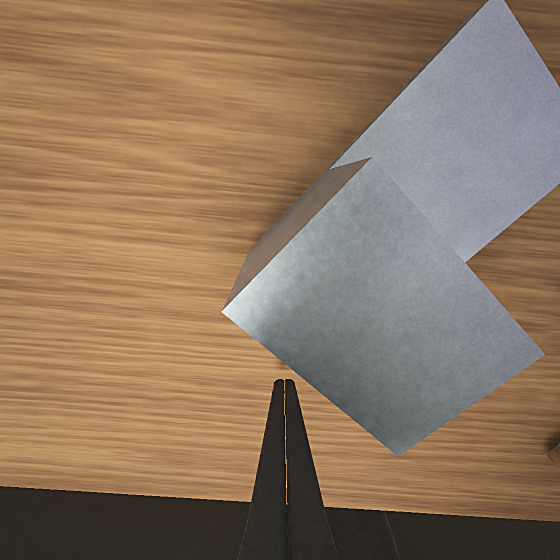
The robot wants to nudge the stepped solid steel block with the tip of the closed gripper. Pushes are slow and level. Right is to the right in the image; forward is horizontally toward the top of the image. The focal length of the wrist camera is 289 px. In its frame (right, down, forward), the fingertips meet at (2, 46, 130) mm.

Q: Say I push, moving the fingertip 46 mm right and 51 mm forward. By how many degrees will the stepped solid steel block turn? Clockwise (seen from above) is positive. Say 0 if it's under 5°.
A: -36
